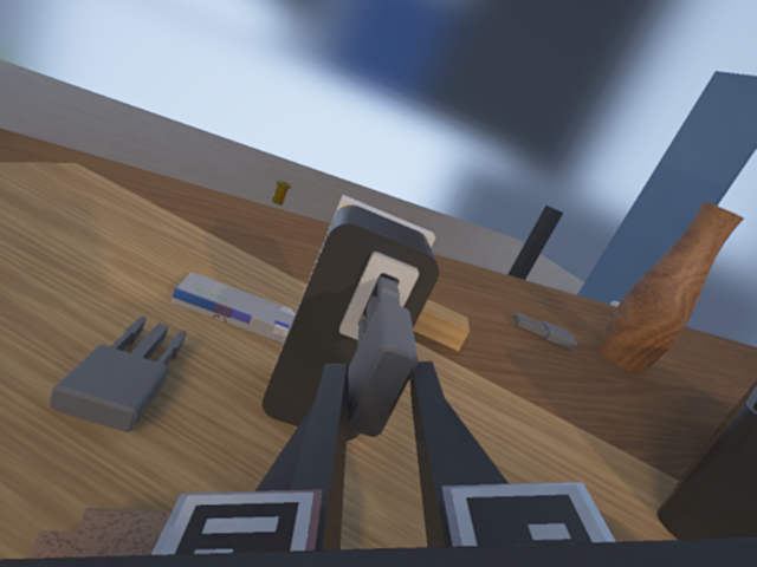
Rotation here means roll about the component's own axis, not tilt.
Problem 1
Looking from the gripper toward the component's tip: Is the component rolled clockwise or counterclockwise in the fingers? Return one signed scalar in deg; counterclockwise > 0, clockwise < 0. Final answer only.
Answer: -24
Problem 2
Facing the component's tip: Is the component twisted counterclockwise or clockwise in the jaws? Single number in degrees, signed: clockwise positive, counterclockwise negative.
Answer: -24
